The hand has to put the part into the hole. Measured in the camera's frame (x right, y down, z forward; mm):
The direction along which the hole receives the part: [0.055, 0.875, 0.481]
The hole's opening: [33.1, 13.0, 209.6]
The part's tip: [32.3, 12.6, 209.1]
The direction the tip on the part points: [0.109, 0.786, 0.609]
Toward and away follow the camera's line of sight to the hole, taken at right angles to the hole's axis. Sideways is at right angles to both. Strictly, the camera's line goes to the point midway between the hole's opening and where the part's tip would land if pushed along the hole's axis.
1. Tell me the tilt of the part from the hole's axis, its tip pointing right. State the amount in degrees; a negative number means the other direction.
2
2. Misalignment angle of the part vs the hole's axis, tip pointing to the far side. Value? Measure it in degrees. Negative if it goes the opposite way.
9
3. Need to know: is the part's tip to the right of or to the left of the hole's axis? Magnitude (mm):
Left, 0.7 mm
